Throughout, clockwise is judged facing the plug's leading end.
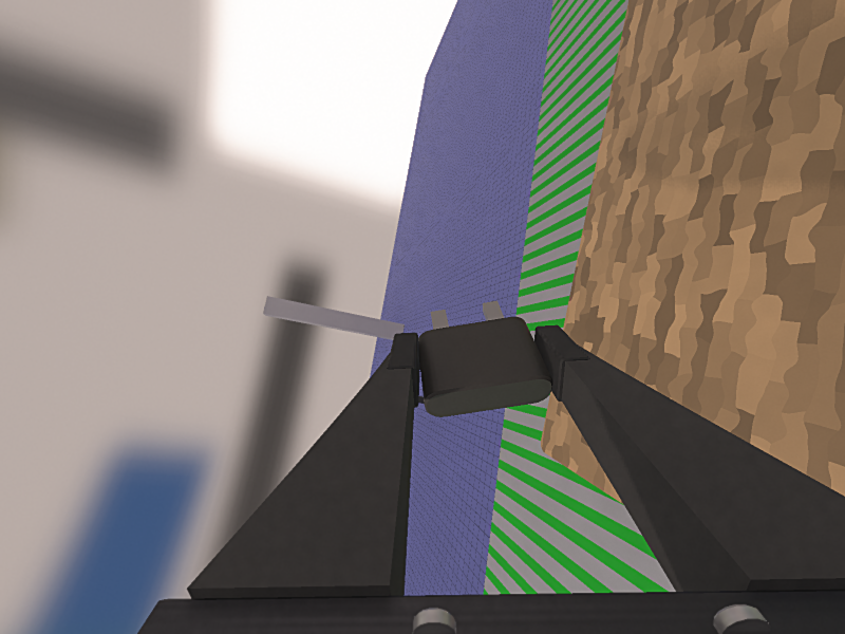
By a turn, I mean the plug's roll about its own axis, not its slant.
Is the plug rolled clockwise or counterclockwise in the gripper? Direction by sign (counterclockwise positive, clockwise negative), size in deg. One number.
-4
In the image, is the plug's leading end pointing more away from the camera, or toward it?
away
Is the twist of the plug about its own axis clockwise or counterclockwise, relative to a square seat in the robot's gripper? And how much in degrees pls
clockwise, 4°
